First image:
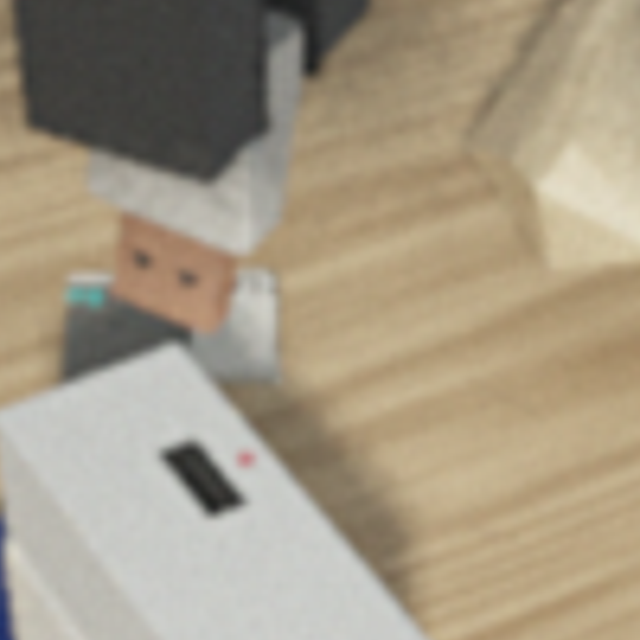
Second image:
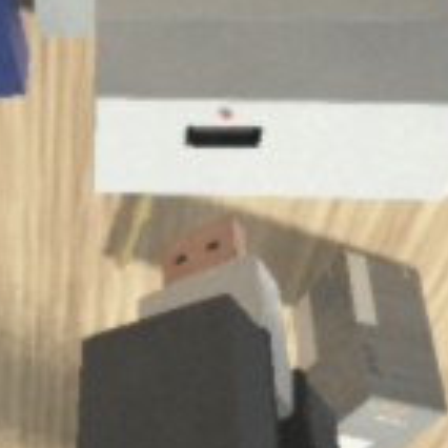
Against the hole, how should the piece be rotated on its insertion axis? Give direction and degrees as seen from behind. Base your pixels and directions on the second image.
Clockwise 33°
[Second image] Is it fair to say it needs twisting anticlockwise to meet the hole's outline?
No
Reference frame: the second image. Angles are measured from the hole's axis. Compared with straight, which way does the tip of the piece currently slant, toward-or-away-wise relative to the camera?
Away from the camera
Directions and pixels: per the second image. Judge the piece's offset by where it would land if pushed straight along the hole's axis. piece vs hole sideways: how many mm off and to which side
4.2 mm, left
